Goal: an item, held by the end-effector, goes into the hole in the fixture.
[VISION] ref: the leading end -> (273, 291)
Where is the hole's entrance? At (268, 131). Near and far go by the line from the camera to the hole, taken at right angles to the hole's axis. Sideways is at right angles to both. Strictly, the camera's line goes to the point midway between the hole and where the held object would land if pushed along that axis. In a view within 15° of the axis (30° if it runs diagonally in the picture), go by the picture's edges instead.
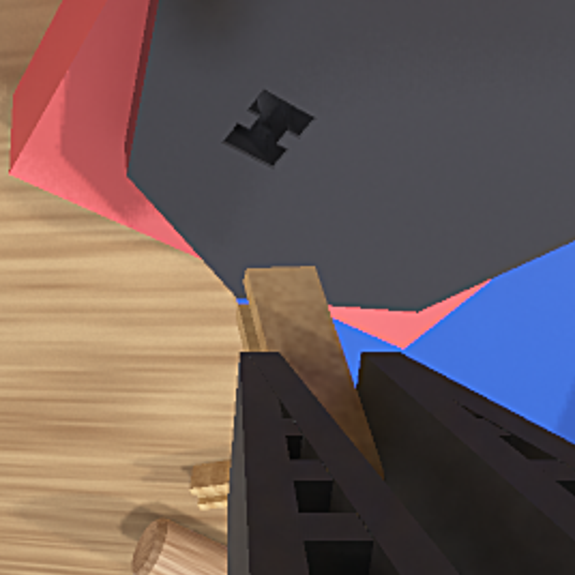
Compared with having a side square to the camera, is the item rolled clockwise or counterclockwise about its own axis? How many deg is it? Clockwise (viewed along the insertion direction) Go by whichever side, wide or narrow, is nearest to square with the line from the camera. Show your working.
Across its leading end, its midline runs from (240, 292) to (306, 290)
Square to the camera, that would run from (240, 301) to (307, 281)
So it's rolled about 22° clockwise
Answer: 22 degrees clockwise
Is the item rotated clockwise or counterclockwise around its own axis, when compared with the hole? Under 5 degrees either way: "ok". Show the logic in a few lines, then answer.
Across its leading end, its midline runs from (240, 292) to (306, 290)
Matched to the hole, that would run from (247, 281) to (299, 301)
So it's rolled about 28° counterclockwise
Answer: counterclockwise
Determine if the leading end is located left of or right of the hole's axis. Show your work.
Leading end at (273, 291), hole at (268, 131)
Gap along the axis ≈ 35.2 mm
Pushed straight in, it lands at (237, 134)
Its miss has a component of 30.9 px left
Scale that way ≈ 6.77 px/mm
Offset = 30.9 / 6.77 = 4.6 mm
Answer: left
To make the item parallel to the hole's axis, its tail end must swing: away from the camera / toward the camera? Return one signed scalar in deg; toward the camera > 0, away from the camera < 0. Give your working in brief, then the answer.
If it were straight, the item would be seen about 45° from end-on
It's seen about 48° from end-on
Its tail end leans 48 - 45 = 3° away from the camera, so its leading end points toward the camera
Answer: +3
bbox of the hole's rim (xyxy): [228, 93, 310, 165]
